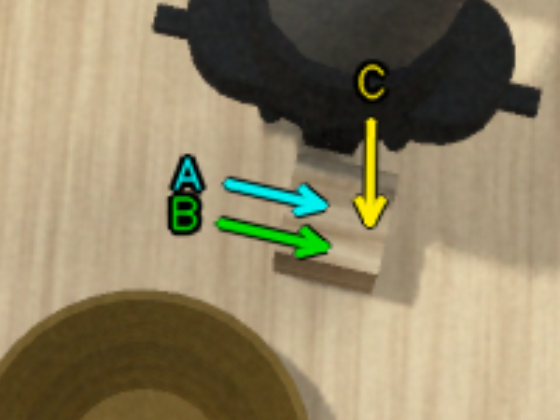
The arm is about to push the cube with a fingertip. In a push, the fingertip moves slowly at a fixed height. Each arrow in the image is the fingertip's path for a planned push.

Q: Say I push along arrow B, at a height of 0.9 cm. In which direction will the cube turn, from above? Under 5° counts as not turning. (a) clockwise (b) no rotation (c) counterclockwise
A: c
